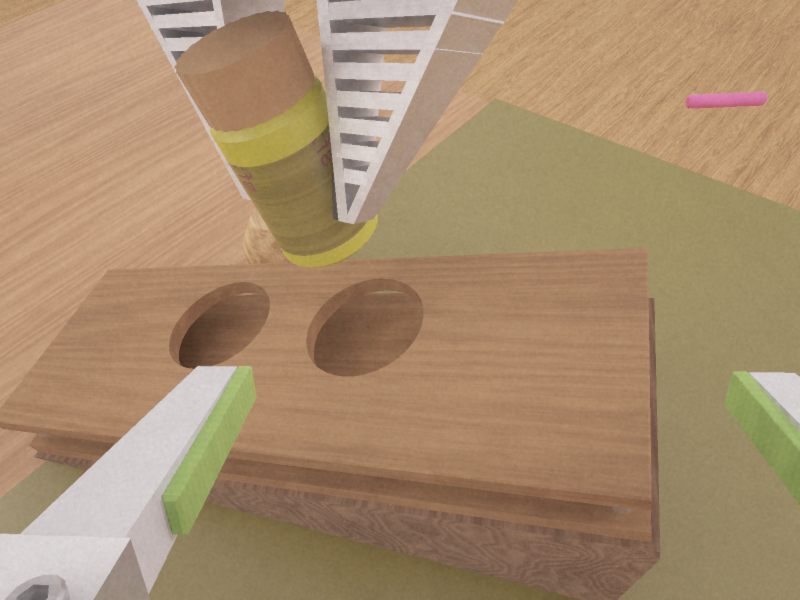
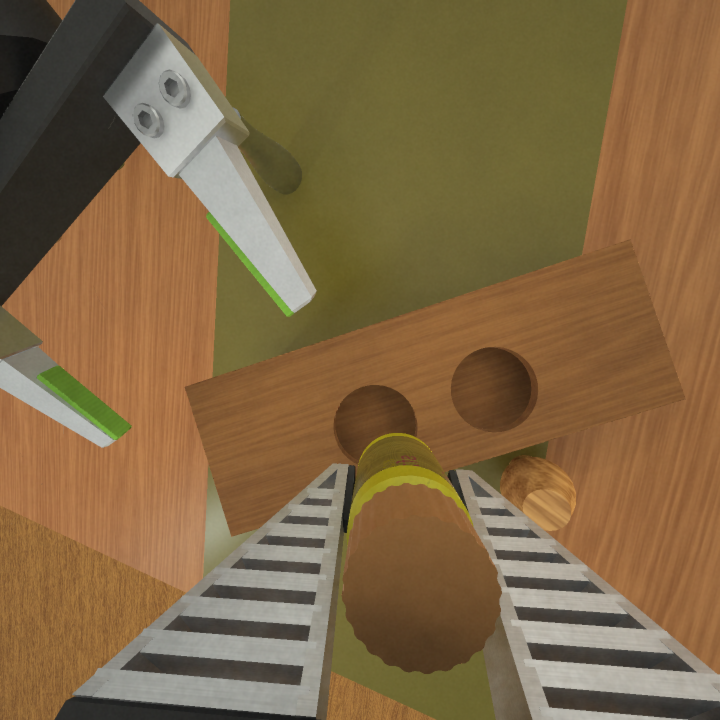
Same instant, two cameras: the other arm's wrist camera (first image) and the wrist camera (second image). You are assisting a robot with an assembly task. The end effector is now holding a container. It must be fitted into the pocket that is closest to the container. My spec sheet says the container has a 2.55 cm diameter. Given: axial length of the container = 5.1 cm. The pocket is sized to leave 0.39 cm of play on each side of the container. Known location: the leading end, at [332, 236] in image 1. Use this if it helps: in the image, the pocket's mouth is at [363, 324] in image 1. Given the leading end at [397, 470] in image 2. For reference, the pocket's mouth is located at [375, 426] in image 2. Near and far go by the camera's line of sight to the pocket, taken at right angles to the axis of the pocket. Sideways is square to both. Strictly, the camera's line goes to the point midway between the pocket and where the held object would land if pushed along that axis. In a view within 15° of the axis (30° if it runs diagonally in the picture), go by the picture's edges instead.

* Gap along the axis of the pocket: 21.8 mm
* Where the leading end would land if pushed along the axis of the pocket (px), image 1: [362, 293]
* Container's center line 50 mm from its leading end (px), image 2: [419, 588]
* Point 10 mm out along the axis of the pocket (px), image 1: [350, 299]
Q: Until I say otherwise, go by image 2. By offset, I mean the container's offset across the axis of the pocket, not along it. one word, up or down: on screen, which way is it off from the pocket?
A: down
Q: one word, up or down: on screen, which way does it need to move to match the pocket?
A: up
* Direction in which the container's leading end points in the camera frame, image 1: [0.30, 0.66, 0.69]
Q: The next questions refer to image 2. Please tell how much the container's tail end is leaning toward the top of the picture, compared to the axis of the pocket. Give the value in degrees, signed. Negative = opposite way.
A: 0
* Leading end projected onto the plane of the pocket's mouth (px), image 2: [393, 450]
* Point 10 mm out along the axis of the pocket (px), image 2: [375, 432]
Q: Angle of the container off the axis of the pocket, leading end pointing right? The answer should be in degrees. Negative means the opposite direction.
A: 0
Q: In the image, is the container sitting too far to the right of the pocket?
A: Yes
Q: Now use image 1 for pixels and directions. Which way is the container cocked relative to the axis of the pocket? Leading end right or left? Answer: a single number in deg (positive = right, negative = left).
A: 0
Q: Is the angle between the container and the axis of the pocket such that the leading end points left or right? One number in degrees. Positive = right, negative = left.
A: 0
